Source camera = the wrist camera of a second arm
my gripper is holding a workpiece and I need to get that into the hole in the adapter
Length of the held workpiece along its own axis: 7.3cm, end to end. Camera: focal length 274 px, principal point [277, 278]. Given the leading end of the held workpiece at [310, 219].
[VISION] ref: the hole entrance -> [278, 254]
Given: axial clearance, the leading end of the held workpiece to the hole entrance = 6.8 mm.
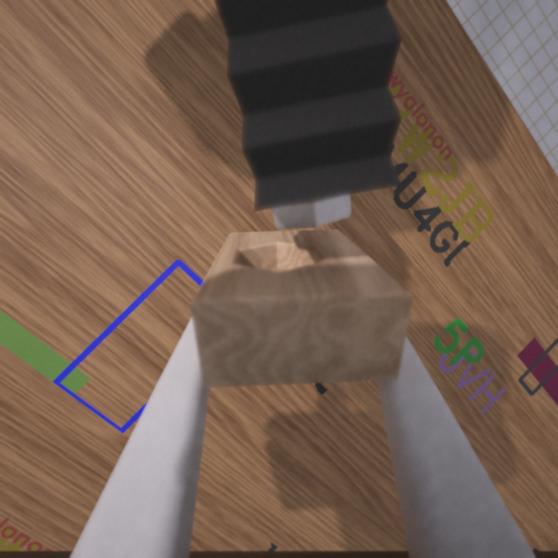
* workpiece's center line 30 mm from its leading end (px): [288, 41]
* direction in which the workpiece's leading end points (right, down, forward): [0.17, 0.91, 0.38]
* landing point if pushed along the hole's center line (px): [309, 250]
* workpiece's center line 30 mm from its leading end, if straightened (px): [314, 38]
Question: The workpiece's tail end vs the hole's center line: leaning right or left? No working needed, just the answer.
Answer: left
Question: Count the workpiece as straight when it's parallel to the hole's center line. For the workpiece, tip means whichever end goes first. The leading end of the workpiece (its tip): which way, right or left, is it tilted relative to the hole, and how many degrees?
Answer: Right, 8°
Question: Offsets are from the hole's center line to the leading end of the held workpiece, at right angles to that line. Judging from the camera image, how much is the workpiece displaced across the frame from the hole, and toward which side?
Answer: 6.8 mm toward the right
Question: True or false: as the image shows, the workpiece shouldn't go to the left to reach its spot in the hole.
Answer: False
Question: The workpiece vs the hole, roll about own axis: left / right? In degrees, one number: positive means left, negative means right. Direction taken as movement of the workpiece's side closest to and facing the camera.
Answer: 1
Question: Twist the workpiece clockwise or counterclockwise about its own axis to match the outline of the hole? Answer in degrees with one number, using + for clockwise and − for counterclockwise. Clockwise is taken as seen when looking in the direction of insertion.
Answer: -1
